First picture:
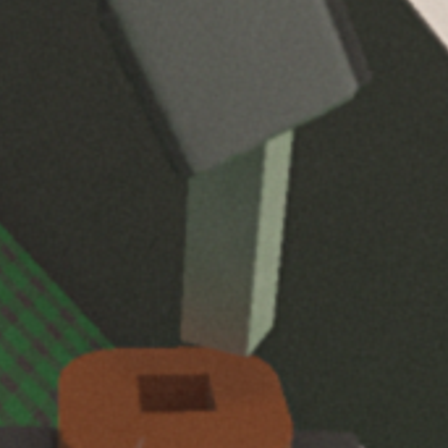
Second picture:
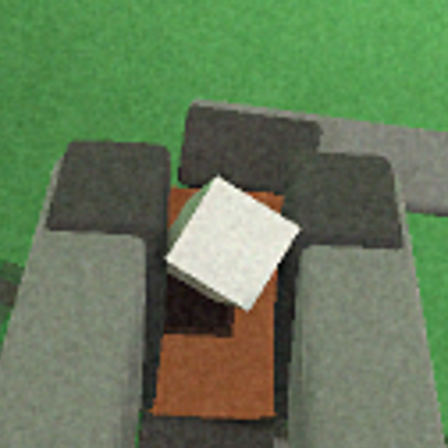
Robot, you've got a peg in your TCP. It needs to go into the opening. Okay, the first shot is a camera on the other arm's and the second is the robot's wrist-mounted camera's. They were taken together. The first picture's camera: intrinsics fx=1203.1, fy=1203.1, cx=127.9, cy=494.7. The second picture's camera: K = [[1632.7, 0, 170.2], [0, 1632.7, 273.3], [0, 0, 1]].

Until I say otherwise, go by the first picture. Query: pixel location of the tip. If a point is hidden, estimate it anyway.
[226, 332]

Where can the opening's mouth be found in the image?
[175, 392]

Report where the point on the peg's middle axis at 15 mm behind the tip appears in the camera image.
[237, 203]

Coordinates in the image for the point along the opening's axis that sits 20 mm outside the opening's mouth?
[182, 224]

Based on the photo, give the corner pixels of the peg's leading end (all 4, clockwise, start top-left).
[207, 310], [272, 325], [247, 357], [180, 340]

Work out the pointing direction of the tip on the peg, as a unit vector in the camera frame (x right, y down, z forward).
[-0.02, 0.80, 0.60]

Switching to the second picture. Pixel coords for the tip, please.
[200, 249]

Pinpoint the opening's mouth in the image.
[197, 297]

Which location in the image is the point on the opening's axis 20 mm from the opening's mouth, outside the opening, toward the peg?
[201, 302]

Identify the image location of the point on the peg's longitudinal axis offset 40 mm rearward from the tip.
[228, 244]

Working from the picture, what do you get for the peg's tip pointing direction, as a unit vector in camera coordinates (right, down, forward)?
[-0.04, -0.01, 1.00]

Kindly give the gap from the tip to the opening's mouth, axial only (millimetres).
7.4 mm

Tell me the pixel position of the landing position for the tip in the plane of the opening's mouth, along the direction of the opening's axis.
[198, 249]

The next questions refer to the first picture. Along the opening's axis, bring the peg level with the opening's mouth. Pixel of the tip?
[223, 391]

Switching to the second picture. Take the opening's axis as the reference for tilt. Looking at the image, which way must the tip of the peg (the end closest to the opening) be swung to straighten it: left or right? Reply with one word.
right

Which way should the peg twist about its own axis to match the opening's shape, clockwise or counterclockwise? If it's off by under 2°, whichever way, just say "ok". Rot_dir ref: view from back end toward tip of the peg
counterclockwise

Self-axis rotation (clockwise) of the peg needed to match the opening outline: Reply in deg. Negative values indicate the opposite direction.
-28.5

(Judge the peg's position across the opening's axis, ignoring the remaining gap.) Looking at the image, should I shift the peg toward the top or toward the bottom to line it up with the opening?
Shift it toward the bottom of the image.

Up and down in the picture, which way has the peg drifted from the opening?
Up

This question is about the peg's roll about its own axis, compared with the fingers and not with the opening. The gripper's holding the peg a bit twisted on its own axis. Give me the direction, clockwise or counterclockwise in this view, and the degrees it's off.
Clockwise, 28.5°

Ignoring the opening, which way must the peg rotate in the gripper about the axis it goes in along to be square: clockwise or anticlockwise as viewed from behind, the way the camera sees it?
anticlockwise

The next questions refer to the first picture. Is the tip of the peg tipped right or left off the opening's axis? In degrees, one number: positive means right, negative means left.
-0.6
